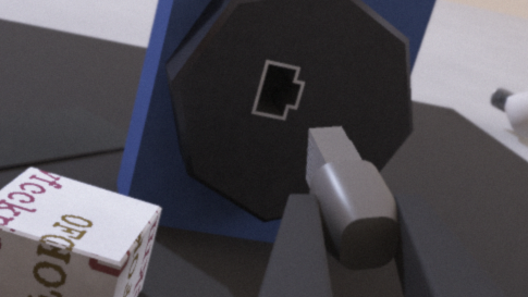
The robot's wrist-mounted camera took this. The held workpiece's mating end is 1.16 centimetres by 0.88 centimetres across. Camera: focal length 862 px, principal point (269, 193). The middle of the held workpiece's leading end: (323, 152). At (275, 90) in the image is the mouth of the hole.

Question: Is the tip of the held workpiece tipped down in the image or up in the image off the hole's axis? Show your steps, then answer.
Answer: Tip at (323, 152)
30 mm back along its center line: (365, 237)
If it were straight, that would be at (370, 216)
The difference has a component of 21.3 px down in the image
At about 5.23 px/mm, that's 21.3 / 5.23 = 4.1 mm
Its tail end leans asin(4.1 / 30) = 8° that way, so its tip points up in the image
So: Up
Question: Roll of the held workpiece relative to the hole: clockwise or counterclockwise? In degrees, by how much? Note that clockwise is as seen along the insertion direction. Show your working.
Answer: Across its tip, its midline runs from (301, 154) to (344, 150)
Matched to the hole, that would run from (302, 148) to (343, 156)
So it's rolled about 16° counterclockwise
So: Counterclockwise, 16°
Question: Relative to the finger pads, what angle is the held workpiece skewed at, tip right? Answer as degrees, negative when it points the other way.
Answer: -11
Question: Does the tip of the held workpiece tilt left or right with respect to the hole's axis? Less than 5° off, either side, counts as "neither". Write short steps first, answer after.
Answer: Tip at (323, 152)
30 mm back along its center line: (365, 237)
If it were straight, that would be at (370, 216)
The difference has a component of 3.4 px left
At about 5.6 px/mm, that's 3.4 / 5.6 = 0.6 mm
Its tail end leans asin(0.6 / 30) = 1° that way, so its tip points right
So: neither
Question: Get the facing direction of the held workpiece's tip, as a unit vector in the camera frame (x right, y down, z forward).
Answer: [-0.19, -0.53, 0.83]
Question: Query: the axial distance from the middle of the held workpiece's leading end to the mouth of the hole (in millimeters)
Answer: 42.3 mm
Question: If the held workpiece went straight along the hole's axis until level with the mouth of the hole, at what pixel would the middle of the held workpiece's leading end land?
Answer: (276, 90)
